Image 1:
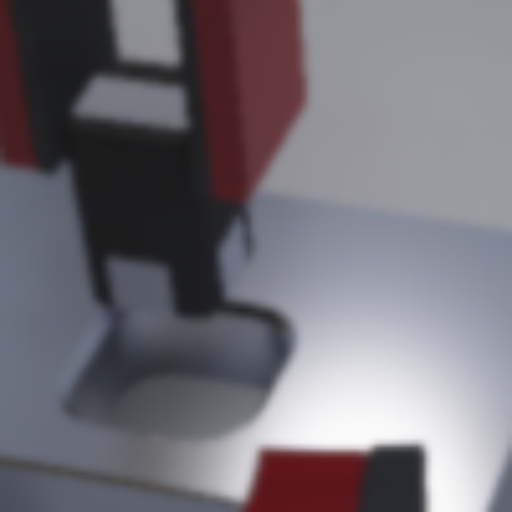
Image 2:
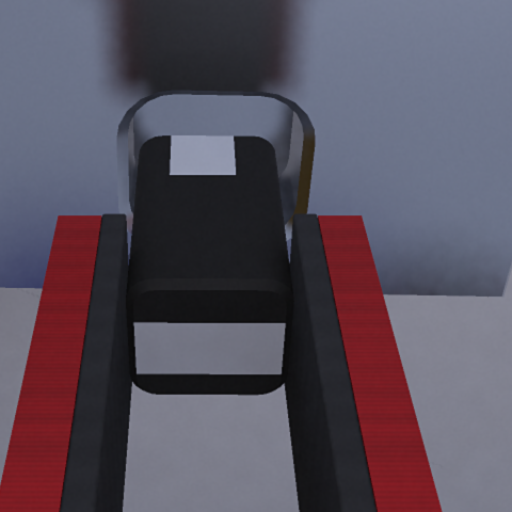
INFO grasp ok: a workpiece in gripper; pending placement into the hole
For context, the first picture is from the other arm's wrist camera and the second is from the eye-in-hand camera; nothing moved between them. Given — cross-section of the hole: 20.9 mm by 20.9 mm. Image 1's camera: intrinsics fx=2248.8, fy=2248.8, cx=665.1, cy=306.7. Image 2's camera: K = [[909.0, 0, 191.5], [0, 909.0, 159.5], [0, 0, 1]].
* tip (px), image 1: (174, 275)
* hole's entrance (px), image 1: (178, 362)
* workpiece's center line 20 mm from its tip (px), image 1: (151, 127)
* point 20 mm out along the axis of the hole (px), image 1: (158, 217)
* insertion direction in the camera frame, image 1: [-0.03, 0.77, 0.64]
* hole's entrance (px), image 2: (214, 175)
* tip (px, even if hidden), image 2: (206, 187)
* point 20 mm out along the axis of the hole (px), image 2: (218, 286)
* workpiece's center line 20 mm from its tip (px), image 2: (208, 317)
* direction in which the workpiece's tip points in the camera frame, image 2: [0.00, -0.57, 0.82]
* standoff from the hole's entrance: 8.7 mm
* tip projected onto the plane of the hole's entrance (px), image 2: (205, 145)
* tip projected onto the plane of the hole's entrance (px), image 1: (183, 336)
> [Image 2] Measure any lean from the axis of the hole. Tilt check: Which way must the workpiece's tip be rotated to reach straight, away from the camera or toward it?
The tip must be rotated 2° away from the camera.
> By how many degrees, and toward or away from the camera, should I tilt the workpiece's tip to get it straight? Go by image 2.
2 degrees, away from the camera.
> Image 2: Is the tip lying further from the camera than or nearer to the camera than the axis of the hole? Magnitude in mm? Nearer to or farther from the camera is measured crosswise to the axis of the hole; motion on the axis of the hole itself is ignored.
nearer, 4.4 mm
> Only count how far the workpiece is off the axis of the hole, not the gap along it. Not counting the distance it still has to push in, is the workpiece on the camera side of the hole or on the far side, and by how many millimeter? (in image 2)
On the camera side, 4.4 mm.
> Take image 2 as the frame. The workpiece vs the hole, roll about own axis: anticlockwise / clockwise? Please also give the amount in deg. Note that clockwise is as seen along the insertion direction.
anticlockwise, 1°
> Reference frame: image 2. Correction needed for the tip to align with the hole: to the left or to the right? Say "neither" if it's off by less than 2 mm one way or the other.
neither
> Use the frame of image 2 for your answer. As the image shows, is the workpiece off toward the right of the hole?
No
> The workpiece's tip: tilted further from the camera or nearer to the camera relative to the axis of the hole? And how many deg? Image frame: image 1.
further, 1°
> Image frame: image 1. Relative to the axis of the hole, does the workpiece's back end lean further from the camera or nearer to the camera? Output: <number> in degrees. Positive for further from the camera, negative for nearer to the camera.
-1
